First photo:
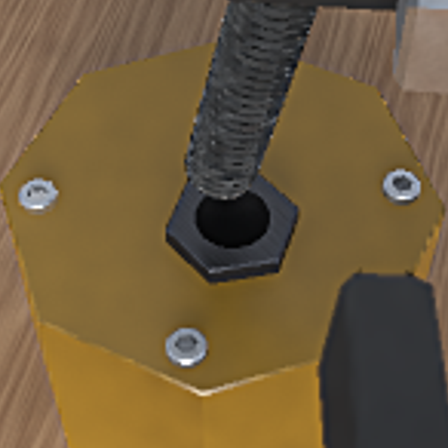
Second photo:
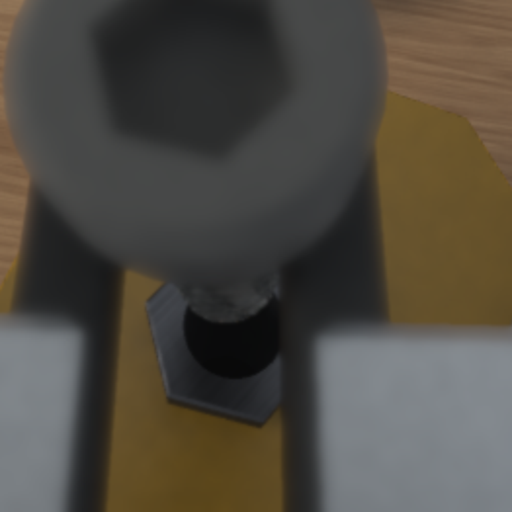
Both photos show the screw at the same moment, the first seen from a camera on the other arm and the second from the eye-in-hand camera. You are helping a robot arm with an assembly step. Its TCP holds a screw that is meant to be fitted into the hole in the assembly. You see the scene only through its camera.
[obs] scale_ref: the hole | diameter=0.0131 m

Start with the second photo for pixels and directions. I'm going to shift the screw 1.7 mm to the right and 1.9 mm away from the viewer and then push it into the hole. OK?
Not yet. That move goes the wrong way. Tilt the screw's top 11° away from the viewer, pivoting on its tip. Shift the screw 1.7 mm to the right and 1.9 mm toward the viewer. Then guide it straight in.
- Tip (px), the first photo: [220, 169]
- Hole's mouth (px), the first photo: [232, 217]
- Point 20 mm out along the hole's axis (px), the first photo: [234, 141]
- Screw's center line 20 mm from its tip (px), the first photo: [244, 92]
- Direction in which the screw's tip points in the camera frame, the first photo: [-0.15, 0.51, 0.85]
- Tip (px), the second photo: [226, 269]
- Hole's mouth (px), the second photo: [234, 324]
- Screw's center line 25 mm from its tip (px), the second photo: [220, 229]
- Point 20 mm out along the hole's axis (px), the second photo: [241, 272]
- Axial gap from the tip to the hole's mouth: 14.6 mm
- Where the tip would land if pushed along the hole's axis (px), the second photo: [223, 307]
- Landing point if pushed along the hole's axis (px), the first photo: [219, 223]
